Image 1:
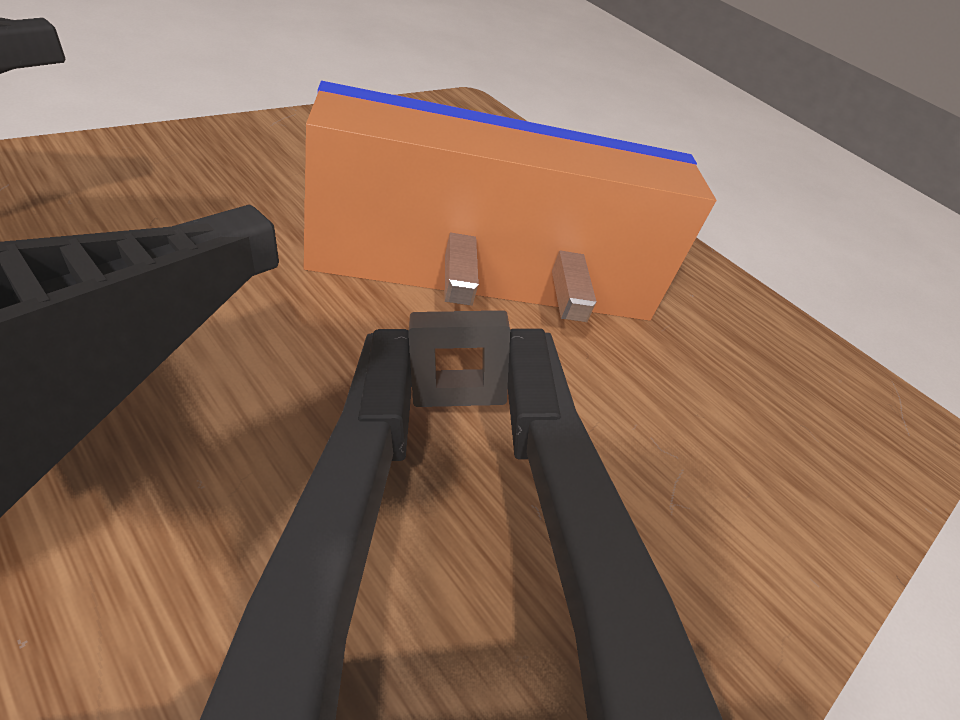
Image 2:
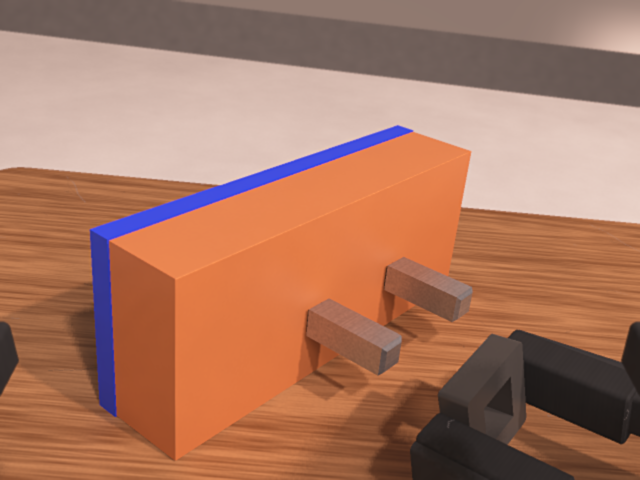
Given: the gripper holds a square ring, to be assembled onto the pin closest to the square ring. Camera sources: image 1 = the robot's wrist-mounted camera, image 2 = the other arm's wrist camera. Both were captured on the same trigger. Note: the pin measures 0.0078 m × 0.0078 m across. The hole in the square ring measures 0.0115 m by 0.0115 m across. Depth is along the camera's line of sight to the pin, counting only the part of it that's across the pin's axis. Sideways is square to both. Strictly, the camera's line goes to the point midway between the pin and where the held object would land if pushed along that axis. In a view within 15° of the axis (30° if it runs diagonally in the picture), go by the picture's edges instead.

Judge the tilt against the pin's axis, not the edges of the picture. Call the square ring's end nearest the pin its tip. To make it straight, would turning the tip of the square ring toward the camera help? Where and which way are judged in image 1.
Yes
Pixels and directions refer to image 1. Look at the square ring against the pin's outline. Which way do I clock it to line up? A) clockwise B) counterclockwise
A
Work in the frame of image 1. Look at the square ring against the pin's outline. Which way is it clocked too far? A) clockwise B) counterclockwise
B
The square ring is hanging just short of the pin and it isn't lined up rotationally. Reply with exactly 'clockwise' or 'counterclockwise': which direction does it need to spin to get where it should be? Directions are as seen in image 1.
clockwise
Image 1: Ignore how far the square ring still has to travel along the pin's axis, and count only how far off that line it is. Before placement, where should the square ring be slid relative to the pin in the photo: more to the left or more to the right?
It should be slid more to the right.
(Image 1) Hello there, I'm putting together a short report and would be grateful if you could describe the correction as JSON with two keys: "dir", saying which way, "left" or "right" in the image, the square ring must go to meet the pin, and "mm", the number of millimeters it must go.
{"dir": "right", "mm": 1}
